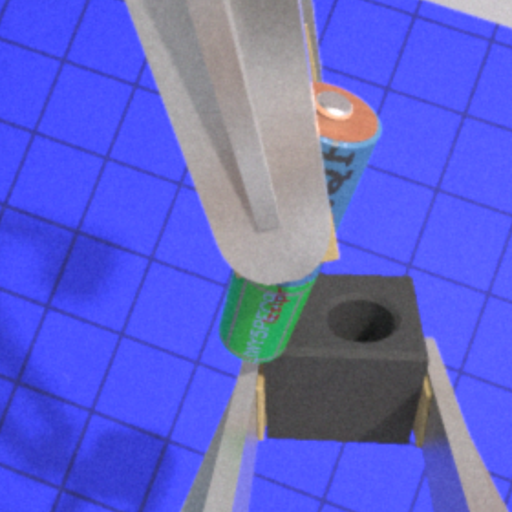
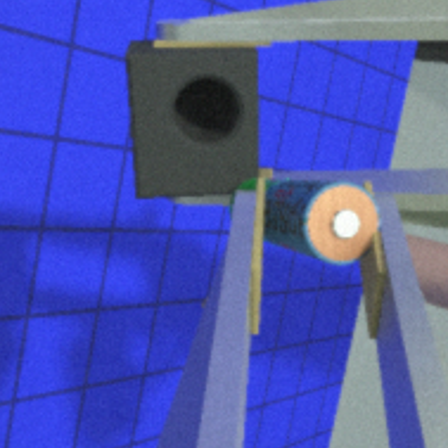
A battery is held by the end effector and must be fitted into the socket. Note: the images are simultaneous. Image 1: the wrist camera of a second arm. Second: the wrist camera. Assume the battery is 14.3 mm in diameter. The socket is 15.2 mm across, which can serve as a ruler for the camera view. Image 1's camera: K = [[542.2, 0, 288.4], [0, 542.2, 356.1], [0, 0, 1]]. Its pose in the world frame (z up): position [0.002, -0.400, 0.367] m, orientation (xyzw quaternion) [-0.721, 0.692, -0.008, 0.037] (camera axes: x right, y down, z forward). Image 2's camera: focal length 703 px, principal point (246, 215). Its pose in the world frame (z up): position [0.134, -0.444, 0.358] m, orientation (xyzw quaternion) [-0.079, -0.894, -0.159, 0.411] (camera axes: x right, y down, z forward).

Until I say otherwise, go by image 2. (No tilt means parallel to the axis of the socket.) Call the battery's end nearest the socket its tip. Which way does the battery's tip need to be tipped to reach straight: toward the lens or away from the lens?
Toward the lens, by 12°.
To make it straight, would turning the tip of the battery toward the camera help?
Yes
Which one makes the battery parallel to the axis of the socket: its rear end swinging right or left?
Left
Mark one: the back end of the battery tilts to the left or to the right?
right
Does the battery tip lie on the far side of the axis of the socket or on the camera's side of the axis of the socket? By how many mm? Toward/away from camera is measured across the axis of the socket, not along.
Far side, 25 mm
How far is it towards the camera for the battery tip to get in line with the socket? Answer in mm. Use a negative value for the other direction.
+25
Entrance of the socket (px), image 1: (361, 316)
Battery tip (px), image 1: (252, 334)
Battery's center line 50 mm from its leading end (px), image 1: (332, 110)
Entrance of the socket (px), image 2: (206, 112)
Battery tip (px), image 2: (257, 207)
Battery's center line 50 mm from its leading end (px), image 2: (343, 223)
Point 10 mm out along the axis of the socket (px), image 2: (209, 122)
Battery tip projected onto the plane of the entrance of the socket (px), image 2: (255, 203)
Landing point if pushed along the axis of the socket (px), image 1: (253, 346)
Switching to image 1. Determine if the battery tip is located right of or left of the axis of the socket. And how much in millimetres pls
Left, 23 mm
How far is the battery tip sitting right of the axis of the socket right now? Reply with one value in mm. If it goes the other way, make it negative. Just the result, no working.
-23
